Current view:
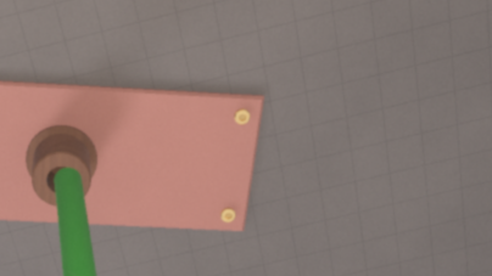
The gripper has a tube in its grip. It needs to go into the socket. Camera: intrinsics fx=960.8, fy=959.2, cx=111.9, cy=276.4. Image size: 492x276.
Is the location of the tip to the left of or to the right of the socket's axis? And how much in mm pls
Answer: Right, 2 mm
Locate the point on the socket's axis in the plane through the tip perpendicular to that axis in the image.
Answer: (61, 200)
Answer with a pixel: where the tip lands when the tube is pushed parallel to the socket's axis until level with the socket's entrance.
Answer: (67, 161)
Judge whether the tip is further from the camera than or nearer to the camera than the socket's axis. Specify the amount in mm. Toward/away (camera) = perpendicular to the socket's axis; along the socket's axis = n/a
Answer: Nearer, 5 mm
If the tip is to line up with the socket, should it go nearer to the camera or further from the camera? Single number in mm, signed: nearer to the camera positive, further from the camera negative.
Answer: -5
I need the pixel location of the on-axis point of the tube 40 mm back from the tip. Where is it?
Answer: (77, 256)
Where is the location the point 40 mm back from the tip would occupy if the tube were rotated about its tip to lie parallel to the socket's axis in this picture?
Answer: (68, 255)
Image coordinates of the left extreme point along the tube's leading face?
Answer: (54, 180)
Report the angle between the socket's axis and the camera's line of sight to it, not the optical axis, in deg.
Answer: 23.2°
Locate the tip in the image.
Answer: (68, 180)
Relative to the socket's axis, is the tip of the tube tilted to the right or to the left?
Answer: Left
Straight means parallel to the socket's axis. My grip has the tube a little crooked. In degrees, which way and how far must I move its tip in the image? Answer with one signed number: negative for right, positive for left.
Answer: -2.8°
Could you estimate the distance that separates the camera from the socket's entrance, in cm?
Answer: 25.1 cm
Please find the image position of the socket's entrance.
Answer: (61, 180)
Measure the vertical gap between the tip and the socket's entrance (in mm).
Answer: 12 mm
